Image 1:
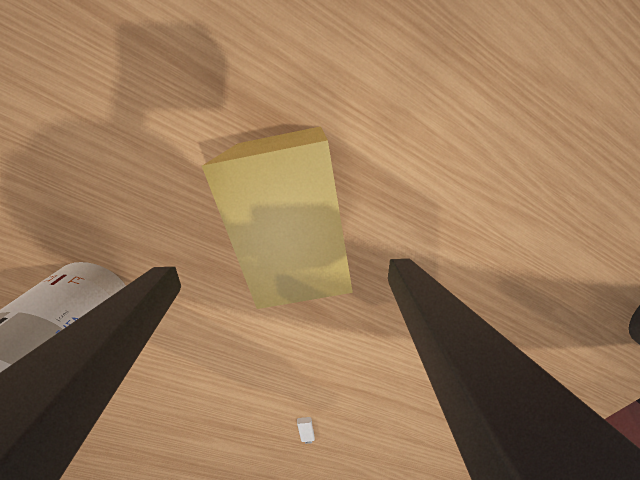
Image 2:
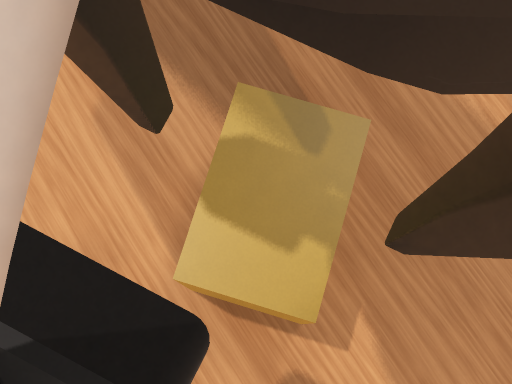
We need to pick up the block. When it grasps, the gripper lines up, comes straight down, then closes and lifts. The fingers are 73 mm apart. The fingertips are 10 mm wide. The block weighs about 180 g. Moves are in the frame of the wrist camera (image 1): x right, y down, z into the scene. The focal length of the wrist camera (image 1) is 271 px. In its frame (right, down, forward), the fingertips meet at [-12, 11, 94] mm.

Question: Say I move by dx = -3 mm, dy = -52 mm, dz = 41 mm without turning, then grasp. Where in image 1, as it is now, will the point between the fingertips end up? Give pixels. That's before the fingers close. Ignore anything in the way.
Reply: [289, 158]

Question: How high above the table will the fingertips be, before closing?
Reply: 25 mm

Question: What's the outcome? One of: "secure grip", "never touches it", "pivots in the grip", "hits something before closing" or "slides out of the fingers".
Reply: secure grip
